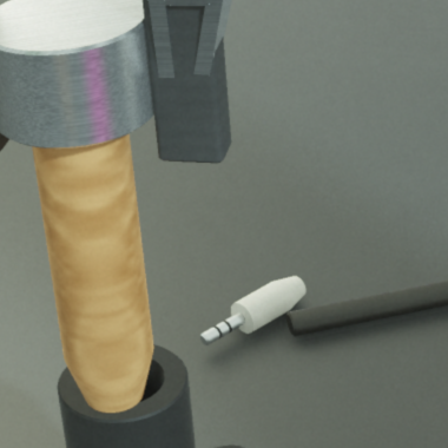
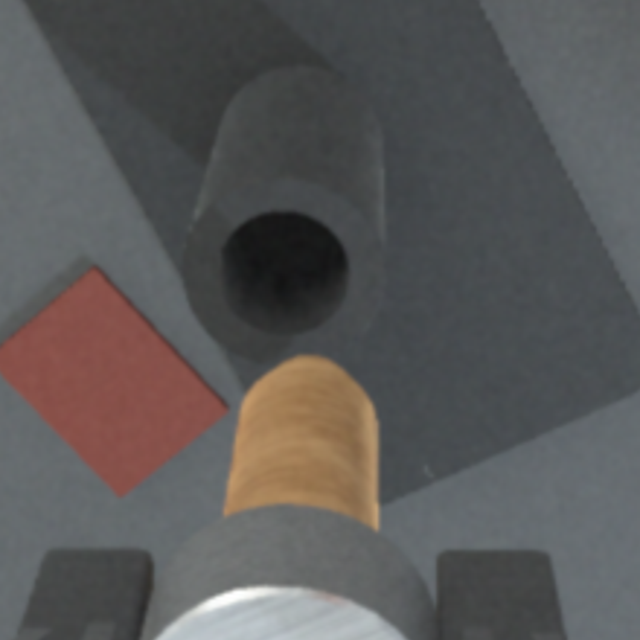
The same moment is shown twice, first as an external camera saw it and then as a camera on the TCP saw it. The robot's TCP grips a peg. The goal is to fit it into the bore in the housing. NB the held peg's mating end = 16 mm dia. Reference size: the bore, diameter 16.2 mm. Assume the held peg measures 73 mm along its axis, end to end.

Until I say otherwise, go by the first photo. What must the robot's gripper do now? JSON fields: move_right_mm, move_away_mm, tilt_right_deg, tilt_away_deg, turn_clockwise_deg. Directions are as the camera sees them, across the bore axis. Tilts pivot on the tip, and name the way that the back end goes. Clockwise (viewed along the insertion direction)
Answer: {"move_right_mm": 1.8, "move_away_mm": 13.4, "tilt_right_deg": 0, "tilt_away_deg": 0, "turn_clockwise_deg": 0}
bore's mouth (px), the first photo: (122, 379)
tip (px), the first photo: (114, 394)
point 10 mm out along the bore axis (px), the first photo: (116, 335)
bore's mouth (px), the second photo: (283, 273)
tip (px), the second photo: (309, 395)
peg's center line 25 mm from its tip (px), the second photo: (303, 485)
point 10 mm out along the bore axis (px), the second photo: (279, 301)
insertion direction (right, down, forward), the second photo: [0.11, -0.29, 0.95]
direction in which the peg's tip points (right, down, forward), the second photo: [0.11, -0.29, 0.95]
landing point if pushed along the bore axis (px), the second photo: (311, 374)
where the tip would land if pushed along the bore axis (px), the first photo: (118, 424)
